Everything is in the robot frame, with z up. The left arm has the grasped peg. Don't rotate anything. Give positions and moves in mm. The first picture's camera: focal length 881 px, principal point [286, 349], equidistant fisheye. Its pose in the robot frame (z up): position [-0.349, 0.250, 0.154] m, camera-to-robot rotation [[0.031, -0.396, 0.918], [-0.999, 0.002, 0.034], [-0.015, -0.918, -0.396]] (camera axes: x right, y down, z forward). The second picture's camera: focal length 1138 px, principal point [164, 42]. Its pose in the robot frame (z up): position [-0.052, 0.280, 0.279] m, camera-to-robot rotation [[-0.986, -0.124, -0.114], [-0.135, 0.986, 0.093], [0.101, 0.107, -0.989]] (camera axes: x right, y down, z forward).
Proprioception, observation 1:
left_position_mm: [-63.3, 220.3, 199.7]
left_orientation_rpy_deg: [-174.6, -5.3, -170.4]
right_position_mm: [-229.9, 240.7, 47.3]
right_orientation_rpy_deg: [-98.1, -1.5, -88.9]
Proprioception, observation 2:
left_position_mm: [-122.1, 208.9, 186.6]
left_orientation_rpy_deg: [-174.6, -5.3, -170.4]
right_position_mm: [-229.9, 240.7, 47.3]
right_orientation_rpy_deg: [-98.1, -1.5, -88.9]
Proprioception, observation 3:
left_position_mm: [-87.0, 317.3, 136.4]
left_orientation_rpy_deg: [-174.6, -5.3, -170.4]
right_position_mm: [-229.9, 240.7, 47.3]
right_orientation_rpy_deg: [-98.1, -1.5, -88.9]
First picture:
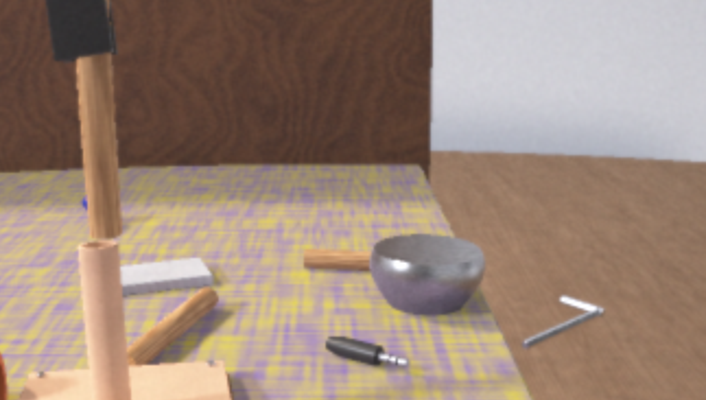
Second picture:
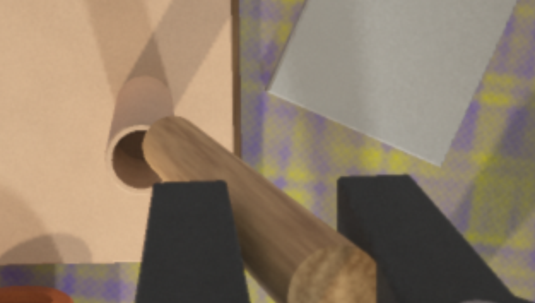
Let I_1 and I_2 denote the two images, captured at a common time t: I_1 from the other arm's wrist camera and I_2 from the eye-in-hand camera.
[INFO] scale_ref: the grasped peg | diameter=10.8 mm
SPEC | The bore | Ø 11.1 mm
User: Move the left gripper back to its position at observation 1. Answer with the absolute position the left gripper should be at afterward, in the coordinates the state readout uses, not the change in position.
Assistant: [-63.3, 220.3, 199.7]

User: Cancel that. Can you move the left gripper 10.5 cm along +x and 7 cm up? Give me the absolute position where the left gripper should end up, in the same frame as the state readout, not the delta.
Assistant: [18.0, 317.3, 206.4]
